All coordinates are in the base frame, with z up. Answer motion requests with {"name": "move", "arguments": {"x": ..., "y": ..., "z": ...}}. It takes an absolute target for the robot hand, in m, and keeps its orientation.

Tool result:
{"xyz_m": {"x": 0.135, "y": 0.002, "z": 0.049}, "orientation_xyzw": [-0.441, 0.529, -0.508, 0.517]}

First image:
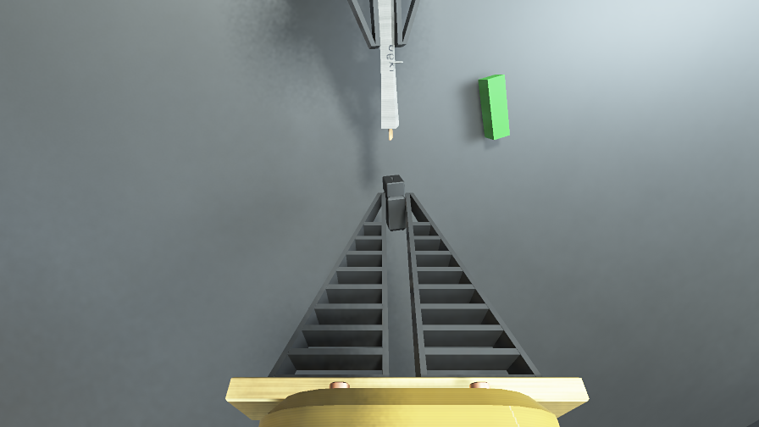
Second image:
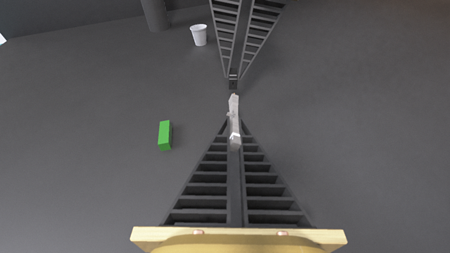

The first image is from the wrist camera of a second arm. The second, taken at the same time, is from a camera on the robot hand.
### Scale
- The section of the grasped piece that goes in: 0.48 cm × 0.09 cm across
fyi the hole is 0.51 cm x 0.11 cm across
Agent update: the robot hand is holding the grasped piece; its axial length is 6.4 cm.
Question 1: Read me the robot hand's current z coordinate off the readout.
0.049 m
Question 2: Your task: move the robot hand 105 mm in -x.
{"name": "move", "arguments": {"x": 0.030, "y": 0.002, "z": 0.049}}
